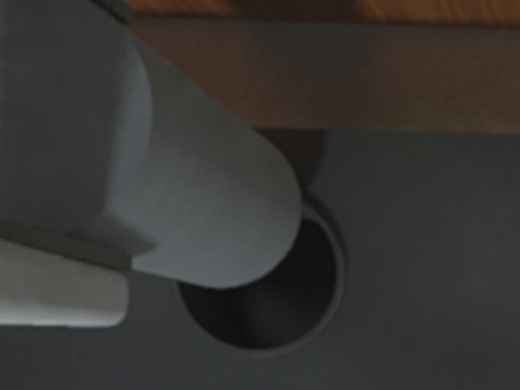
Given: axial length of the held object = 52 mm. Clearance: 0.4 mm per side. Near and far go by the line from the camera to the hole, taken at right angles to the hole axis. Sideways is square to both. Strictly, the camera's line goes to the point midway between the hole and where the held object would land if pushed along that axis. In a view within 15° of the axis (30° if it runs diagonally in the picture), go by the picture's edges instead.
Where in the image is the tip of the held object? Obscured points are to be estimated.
(220, 206)

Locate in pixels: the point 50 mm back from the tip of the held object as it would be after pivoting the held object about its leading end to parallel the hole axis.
(68, 117)

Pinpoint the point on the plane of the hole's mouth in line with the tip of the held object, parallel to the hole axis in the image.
(235, 215)

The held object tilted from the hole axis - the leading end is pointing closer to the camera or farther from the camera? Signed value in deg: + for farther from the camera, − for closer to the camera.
-4.1

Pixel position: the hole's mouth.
(257, 271)

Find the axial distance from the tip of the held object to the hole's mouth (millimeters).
7.9 mm

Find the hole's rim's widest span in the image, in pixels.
161 px

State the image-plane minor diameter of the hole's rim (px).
156 px

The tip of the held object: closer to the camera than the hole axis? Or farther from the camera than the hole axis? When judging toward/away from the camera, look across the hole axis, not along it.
farther

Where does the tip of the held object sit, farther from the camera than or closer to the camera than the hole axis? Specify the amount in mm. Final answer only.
farther, 8.3 mm

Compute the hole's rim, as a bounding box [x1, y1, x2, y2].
[177, 193, 336, 349]

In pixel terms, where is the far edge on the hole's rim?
(184, 235)

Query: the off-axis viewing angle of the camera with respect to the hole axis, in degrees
17.4°

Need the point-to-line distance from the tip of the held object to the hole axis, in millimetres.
11.2 mm
